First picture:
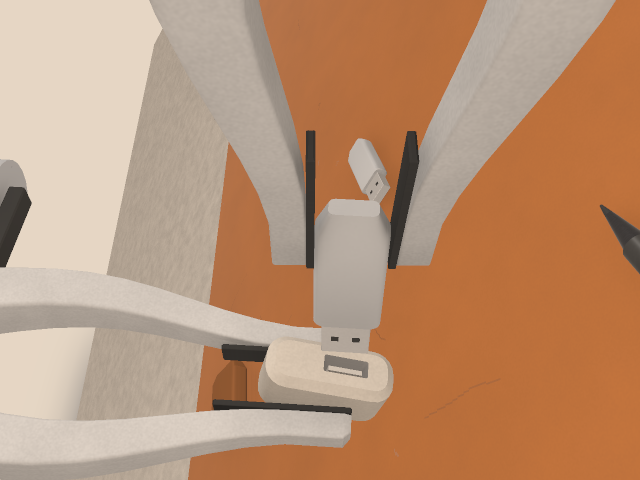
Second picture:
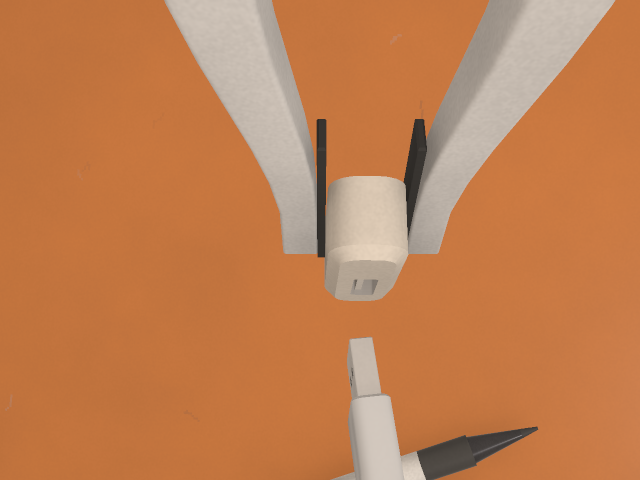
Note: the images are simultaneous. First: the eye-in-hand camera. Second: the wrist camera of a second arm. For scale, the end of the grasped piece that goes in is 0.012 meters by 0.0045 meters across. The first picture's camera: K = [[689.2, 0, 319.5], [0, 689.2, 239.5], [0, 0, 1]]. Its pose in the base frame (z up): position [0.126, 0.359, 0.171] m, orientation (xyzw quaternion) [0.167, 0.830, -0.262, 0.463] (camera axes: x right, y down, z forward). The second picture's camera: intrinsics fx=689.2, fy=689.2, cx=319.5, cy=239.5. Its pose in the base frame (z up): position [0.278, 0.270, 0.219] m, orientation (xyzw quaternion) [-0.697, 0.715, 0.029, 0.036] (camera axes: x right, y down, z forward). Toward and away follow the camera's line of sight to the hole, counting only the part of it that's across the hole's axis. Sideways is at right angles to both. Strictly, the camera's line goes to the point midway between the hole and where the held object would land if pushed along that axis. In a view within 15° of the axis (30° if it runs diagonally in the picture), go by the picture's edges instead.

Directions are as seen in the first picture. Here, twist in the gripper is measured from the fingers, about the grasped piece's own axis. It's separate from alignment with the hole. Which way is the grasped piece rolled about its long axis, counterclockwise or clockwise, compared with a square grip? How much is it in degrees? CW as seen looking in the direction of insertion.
4.1° clockwise

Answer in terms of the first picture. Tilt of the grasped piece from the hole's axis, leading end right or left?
right

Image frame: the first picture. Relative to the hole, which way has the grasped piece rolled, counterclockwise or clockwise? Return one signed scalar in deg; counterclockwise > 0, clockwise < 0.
-0.1

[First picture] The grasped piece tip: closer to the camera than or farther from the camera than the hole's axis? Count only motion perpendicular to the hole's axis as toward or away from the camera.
closer

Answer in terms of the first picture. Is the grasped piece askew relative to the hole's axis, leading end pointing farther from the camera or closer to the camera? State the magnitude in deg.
1.2° closer
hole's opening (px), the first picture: (346, 366)
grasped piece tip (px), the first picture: (344, 345)
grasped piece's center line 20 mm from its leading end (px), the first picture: (348, 296)
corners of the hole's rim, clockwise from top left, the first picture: (324, 354), (368, 362), (367, 378), (323, 370)
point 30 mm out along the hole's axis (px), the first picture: (377, 311)
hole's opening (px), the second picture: (363, 287)
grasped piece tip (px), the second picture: (358, 349)
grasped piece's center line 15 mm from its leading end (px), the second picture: (370, 422)
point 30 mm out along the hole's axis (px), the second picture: (366, 434)
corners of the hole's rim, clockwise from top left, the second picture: (353, 279), (378, 279), (372, 294), (349, 294)
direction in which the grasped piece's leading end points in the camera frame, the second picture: [-0.11, -0.85, 0.52]
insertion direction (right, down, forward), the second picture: [0.00, -0.95, 0.32]
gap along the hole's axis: 14 mm
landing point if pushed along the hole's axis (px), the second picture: (358, 282)
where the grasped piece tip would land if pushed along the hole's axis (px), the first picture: (332, 368)
